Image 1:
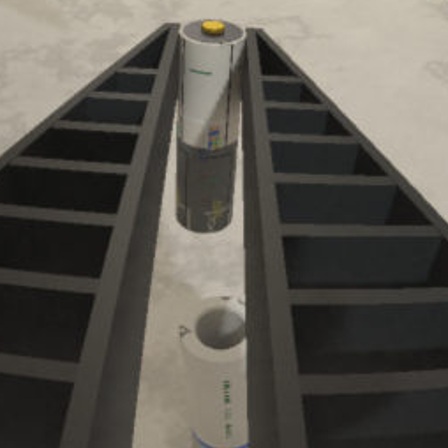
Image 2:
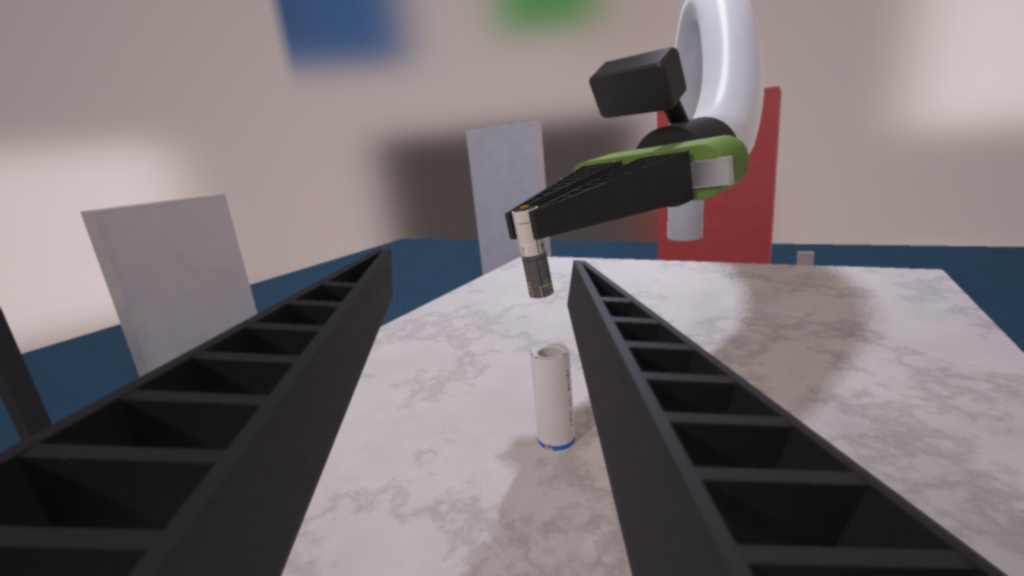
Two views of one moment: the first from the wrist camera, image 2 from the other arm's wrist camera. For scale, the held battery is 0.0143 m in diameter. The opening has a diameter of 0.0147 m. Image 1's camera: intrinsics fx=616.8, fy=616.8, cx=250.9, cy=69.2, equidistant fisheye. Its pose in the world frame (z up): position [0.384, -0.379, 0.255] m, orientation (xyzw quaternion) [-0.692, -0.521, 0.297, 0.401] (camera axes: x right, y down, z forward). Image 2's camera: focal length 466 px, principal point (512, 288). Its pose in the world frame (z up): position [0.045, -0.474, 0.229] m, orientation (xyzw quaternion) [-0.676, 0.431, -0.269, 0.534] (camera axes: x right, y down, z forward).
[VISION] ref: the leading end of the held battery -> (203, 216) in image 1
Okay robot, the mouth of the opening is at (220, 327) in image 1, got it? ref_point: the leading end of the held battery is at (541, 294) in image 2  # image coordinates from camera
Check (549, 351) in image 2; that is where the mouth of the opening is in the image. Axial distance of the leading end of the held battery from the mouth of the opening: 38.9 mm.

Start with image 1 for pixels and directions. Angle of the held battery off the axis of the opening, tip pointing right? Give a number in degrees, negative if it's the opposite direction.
-4
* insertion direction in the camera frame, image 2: [0.10, 0.95, 0.29]
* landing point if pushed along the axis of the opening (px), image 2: (546, 356)
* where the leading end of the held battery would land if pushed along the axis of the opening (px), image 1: (209, 310)
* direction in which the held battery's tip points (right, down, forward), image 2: [0.20, 0.93, 0.29]
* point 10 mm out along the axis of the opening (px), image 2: (548, 336)

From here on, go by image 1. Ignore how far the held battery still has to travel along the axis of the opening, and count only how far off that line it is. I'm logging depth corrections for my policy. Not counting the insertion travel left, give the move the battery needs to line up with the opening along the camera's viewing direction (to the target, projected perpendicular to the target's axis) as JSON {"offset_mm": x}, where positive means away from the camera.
{"offset_mm": -7}

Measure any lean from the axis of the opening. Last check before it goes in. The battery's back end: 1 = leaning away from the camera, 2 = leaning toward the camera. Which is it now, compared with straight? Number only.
1

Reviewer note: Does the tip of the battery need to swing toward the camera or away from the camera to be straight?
The tip needs to swing 5° away from the camera.
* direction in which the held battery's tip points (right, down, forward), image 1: [-0.08, 0.90, 0.43]

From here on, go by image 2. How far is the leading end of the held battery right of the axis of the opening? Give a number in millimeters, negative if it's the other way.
-2

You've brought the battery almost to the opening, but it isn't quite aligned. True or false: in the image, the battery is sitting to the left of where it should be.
True
